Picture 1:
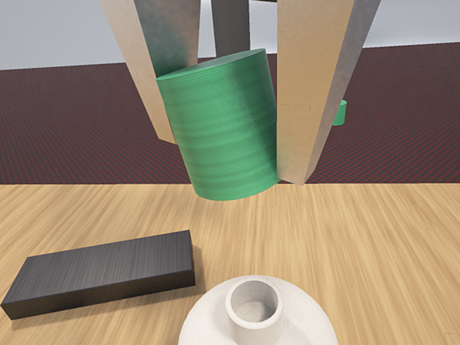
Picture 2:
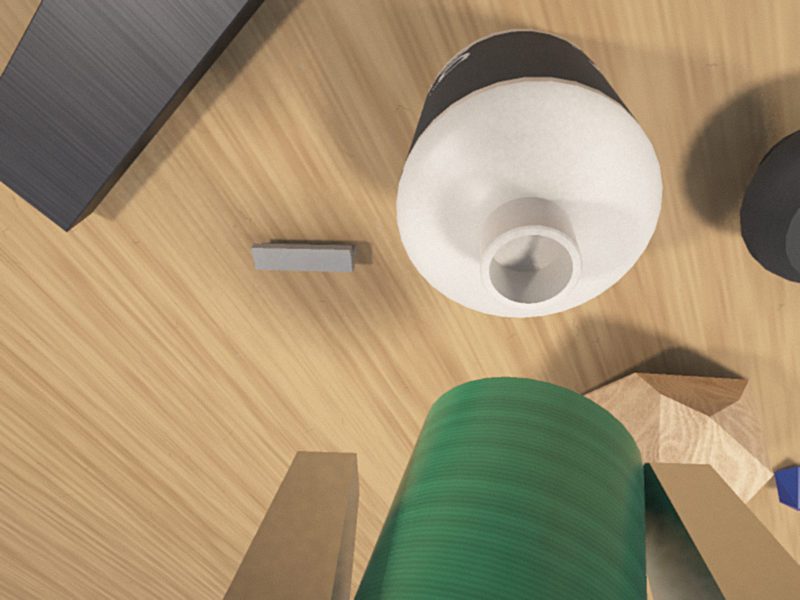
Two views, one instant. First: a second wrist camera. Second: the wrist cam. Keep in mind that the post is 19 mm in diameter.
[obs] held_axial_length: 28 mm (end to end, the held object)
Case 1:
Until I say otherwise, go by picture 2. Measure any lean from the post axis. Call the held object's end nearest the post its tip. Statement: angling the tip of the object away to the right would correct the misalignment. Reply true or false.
false

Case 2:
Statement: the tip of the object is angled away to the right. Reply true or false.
true

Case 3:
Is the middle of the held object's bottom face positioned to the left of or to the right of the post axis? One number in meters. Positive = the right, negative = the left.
-0.003

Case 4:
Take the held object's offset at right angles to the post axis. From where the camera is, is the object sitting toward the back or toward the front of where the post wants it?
front

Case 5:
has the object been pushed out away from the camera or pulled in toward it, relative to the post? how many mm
pulled in toward the camera, 4 mm
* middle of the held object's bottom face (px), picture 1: (240, 175)
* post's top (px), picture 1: (254, 300)
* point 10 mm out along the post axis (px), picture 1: (253, 279)
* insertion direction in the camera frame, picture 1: [0.08, 0.86, 0.51]
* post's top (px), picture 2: (530, 270)
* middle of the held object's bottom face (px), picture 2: (526, 454)
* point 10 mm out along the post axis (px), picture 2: (534, 302)
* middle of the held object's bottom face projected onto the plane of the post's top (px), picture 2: (510, 255)
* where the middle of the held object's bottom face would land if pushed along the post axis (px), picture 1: (248, 288)

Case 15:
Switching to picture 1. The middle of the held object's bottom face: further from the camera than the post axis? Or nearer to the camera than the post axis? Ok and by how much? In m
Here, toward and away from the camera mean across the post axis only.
further, 0.005 m

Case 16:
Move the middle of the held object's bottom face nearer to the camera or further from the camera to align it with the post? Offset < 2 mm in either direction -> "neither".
nearer
